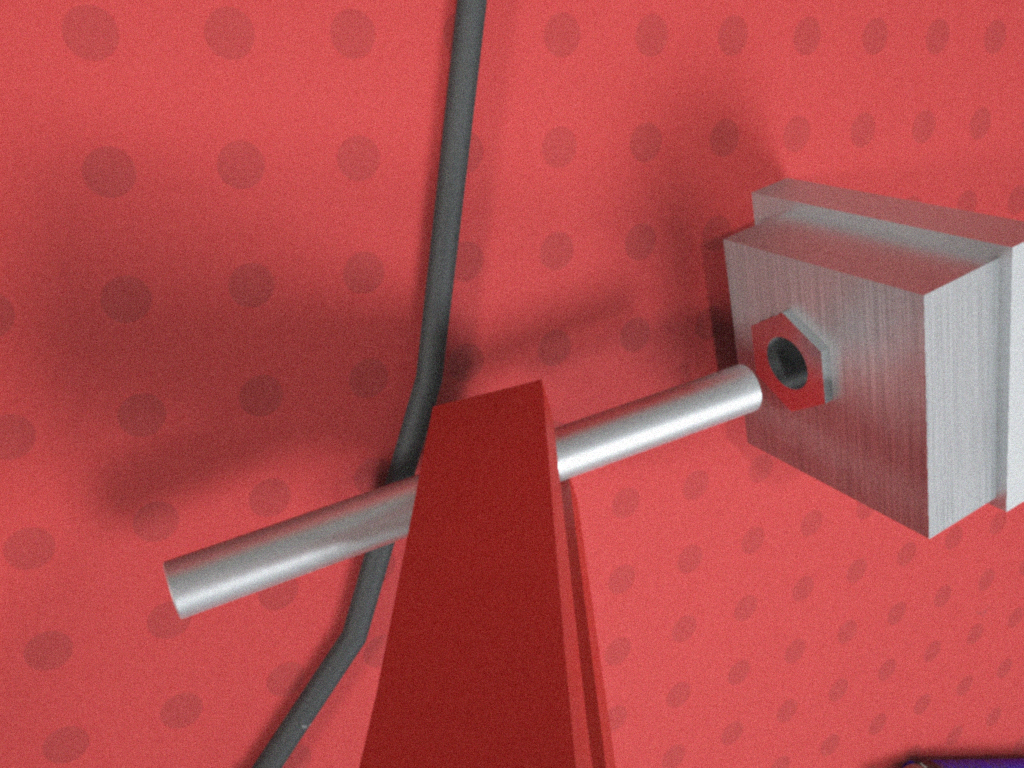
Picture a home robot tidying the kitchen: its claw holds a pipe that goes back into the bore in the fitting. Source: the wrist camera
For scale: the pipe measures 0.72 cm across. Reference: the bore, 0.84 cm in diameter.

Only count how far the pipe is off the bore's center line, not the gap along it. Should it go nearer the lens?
Yes
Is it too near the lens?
No
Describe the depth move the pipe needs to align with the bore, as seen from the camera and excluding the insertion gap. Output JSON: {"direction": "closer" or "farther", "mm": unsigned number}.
{"direction": "closer", "mm": 1}
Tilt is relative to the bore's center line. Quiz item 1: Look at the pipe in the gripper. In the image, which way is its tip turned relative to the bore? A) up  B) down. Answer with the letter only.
B
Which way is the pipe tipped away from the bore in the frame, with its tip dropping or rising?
dropping
